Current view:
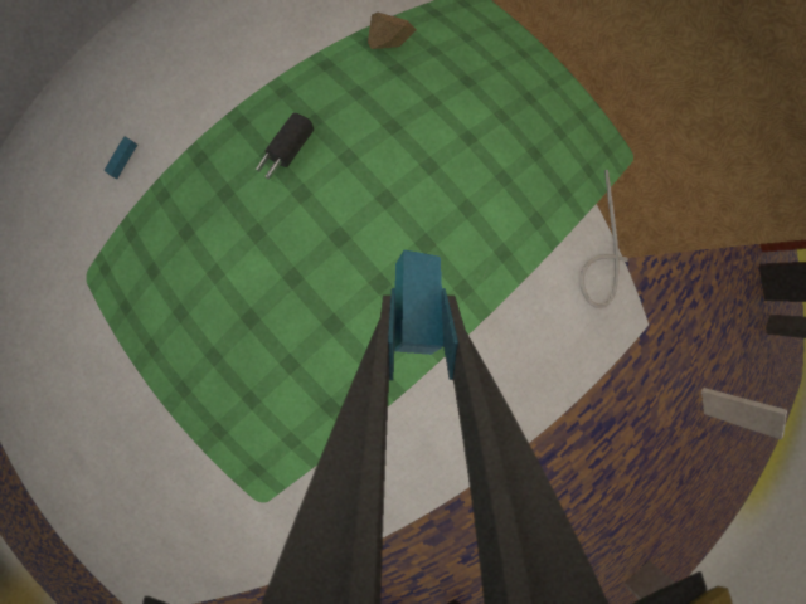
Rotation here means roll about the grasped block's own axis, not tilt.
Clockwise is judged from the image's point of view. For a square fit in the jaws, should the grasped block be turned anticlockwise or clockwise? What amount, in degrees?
anticlockwise, 17.5°
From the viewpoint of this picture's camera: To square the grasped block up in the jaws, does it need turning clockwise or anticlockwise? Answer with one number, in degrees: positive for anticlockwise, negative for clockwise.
17.5
